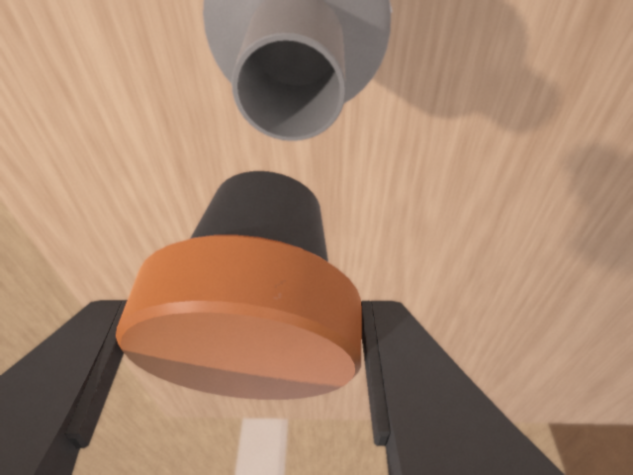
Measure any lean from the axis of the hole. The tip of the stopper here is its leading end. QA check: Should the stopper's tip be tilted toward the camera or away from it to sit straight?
The tip should be tilted 6° away from the camera.

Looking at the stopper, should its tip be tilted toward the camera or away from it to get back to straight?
away

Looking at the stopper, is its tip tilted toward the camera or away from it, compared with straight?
toward

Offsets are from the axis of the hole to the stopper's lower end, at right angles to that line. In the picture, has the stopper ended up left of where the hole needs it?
Yes

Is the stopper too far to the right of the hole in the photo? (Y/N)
N

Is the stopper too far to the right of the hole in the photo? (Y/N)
N

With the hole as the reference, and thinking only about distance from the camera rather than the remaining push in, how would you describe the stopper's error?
Further from the camera than the target

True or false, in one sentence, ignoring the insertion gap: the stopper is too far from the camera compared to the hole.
True, it is too far from the camera.
